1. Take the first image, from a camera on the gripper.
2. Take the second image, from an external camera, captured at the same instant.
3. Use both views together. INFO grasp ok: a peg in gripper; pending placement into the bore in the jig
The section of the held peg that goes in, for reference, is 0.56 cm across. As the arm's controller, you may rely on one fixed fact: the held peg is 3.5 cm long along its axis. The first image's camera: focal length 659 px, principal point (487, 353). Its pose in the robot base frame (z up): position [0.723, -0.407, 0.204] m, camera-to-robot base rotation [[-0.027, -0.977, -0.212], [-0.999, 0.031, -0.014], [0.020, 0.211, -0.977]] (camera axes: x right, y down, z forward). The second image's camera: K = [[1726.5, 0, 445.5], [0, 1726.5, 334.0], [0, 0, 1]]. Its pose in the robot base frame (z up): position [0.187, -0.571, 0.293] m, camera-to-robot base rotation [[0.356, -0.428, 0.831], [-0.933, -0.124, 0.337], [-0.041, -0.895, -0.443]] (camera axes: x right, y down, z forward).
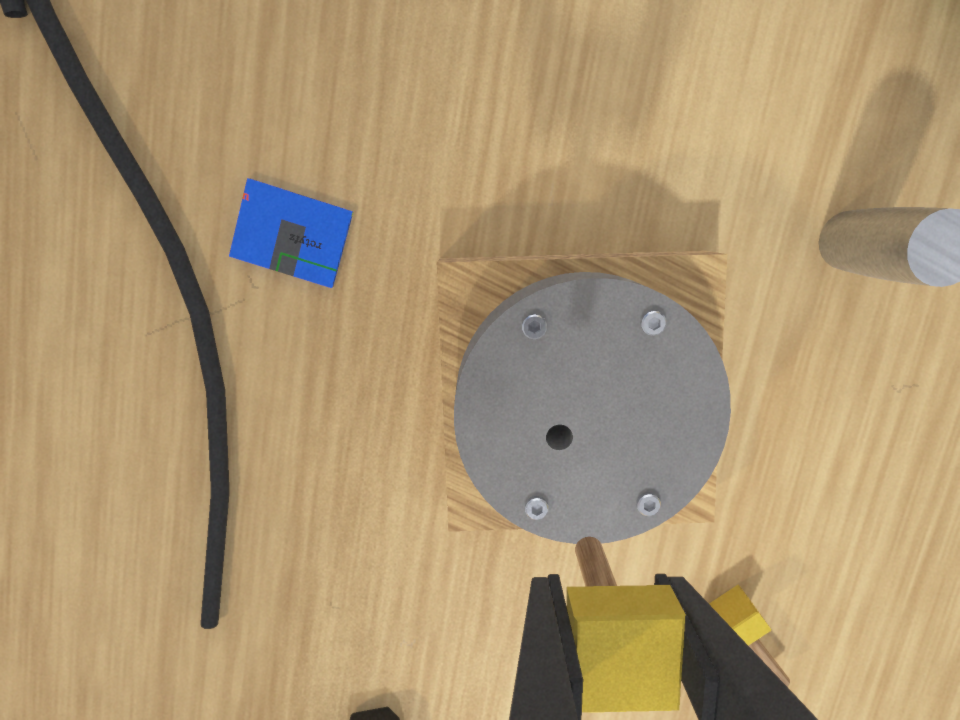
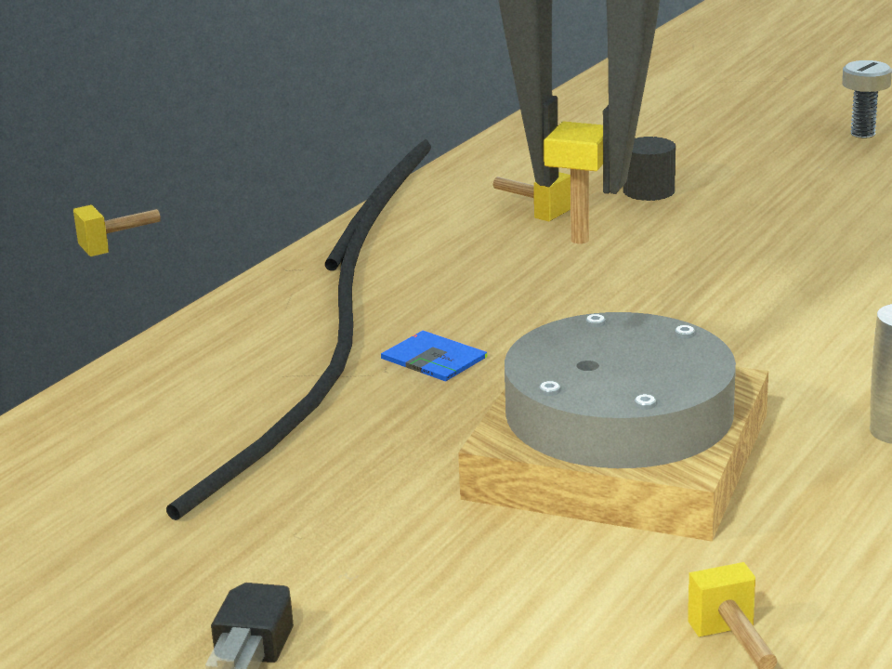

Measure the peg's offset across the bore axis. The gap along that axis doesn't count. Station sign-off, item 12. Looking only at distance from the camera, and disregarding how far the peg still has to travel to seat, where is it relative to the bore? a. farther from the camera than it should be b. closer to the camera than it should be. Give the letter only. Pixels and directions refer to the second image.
b
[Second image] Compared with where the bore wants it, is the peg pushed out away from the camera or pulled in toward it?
Pulled in
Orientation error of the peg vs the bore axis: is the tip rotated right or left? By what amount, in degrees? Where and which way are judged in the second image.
0.0 degrees
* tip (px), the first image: (588, 549)
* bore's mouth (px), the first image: (559, 437)
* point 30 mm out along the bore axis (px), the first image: (576, 482)
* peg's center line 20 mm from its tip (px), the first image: (608, 607)
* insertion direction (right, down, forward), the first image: [-0.02, -0.21, 0.98]
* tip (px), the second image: (580, 240)
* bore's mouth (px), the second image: (587, 365)
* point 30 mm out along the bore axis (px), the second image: (587, 281)
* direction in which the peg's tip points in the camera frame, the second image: [0.04, 0.90, 0.44]
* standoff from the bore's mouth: 47.0 mm
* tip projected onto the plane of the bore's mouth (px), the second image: (581, 375)
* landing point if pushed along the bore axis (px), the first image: (559, 462)
